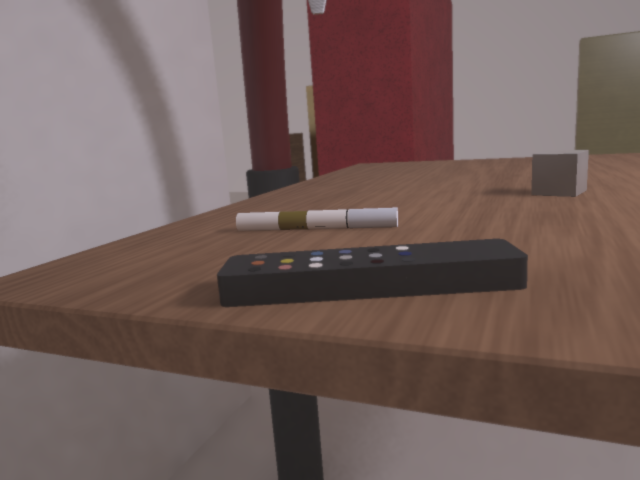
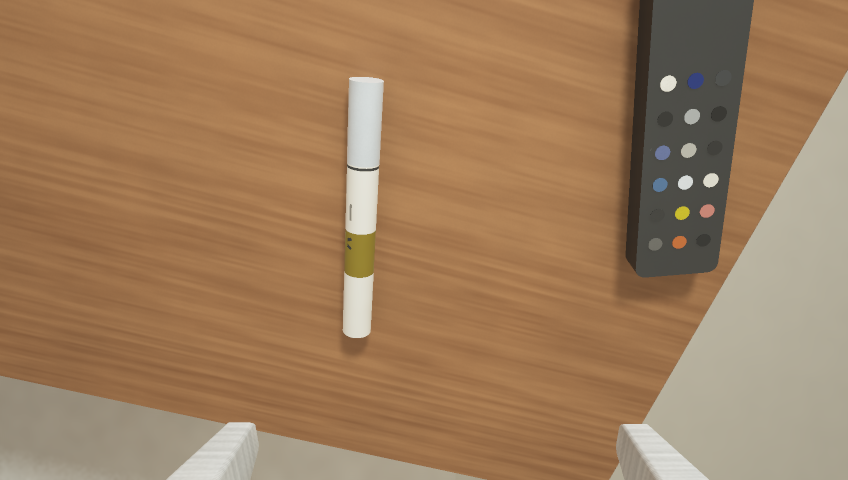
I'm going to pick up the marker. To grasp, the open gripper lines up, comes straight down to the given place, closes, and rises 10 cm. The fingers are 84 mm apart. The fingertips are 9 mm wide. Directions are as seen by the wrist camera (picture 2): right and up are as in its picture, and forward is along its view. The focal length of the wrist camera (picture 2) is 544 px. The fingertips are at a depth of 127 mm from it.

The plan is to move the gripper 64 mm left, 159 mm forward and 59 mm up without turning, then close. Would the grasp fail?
No

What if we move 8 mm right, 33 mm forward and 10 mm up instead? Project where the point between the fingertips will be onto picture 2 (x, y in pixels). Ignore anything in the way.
[461, 360]

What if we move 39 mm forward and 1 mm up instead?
[433, 385]

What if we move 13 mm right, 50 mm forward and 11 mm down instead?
[474, 414]

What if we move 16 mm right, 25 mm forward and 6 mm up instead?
[489, 381]

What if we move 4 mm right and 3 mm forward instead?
[451, 431]
